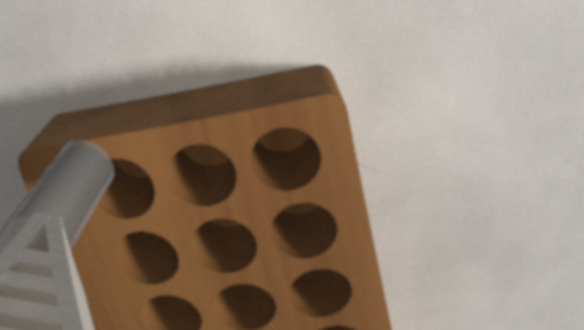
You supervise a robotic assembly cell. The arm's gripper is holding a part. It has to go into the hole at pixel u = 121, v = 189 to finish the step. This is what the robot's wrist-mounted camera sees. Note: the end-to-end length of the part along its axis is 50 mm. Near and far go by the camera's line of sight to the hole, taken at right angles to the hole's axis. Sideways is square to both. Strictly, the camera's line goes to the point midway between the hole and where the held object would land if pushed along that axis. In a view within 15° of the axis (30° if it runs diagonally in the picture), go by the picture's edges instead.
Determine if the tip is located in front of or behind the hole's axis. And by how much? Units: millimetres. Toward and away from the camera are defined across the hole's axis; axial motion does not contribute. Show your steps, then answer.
Tip at (88, 162), hole at (121, 189)
Gap along the axis ≈ 2.7 mm
Pushed straight in, it lands at (91, 157)
Its miss has a component of 12.8 px toward the viewer
Scale that way ≈ 3.73 px/mm
Offset = 12.8 / 3.73 = 3.4 mm
Final answer: 3.4 mm in front

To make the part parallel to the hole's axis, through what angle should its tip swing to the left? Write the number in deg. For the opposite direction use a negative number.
3

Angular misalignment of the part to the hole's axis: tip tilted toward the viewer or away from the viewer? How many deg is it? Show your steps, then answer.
Tip at (88, 162)
10 mm back along its center line: (71, 187)
If it were straight, that would be at (76, 182)
The difference has a component of 7.0 px away from the viewer
At about 3.97 px/mm, that's 7.0 / 3.97 = 1.8 mm
Its back end leans asin(1.8 / 10) = 10° that way, so its tip points toward the viewer
Final answer: 10° toward
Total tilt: 11°
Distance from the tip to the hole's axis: 10.0 mm
